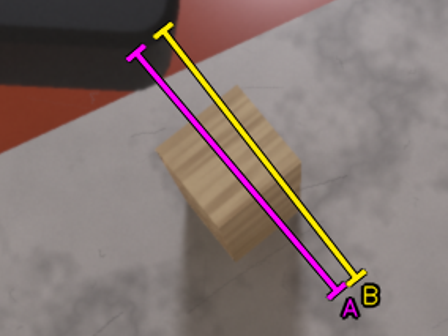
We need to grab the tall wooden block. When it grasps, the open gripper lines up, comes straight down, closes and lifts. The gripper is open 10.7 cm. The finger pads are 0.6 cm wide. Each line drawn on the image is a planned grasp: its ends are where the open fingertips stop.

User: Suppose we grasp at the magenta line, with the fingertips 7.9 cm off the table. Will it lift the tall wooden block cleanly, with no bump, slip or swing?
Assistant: Yes.
